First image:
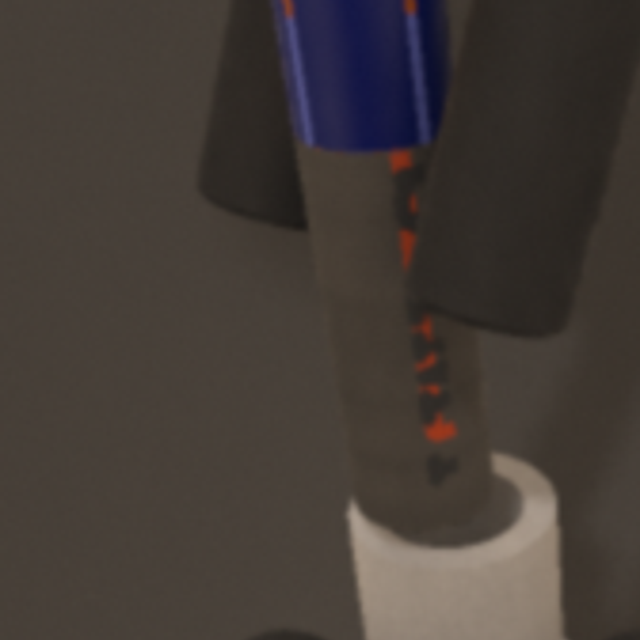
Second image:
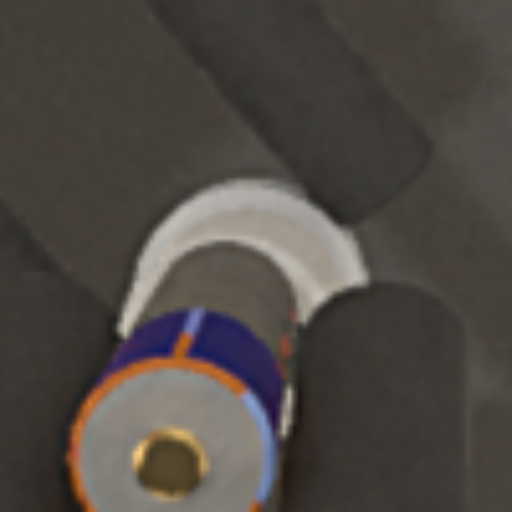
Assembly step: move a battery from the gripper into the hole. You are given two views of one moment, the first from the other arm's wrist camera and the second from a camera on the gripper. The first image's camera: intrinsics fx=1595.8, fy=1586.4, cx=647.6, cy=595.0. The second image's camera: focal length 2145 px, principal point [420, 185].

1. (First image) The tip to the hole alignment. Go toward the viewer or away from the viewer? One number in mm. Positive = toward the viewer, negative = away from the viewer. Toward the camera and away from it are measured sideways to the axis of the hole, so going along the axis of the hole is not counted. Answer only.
-2
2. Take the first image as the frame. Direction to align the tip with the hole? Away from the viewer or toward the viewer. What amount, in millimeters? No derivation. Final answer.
away, 2 mm
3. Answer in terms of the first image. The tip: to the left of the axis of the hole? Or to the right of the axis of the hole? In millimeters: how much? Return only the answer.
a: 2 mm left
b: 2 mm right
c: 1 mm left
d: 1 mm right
a
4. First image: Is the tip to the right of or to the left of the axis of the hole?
left
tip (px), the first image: [425, 496]
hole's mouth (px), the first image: [453, 506]
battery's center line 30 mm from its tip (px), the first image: [374, 105]
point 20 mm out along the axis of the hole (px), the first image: [431, 271]
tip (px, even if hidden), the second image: [225, 312]
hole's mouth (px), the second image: [228, 343]
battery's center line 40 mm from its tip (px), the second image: [178, 441]
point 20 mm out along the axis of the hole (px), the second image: [199, 401]
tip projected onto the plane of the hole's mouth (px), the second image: [228, 307]
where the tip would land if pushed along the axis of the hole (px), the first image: [428, 521]
